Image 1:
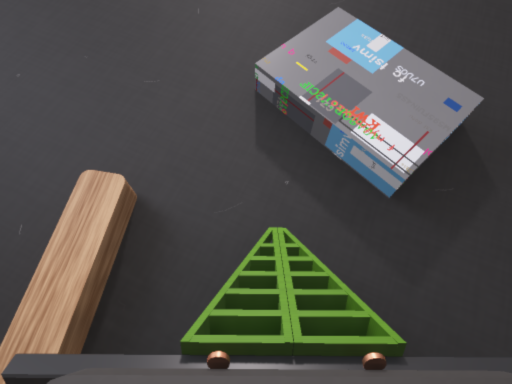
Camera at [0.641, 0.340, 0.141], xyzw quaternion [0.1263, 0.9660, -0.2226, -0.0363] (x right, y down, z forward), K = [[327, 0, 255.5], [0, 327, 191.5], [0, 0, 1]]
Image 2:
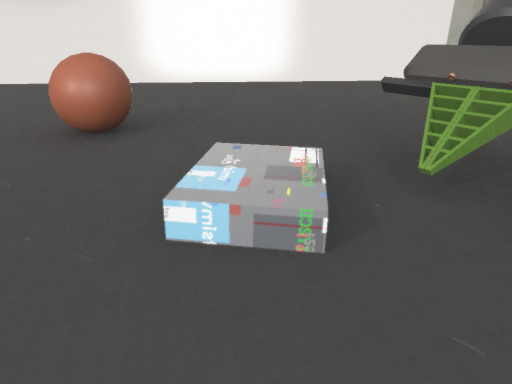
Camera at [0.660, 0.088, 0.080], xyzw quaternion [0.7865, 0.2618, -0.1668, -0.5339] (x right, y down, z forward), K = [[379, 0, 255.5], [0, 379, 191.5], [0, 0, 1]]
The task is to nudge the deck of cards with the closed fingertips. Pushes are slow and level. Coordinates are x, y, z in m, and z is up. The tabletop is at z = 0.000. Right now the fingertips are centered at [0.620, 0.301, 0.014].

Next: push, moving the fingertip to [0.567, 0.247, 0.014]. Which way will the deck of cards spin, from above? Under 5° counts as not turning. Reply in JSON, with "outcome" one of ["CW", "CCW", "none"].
{"outcome": "none"}

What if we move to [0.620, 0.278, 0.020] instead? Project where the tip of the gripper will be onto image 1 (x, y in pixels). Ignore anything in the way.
[262, 178]

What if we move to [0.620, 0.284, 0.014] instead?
[265, 195]
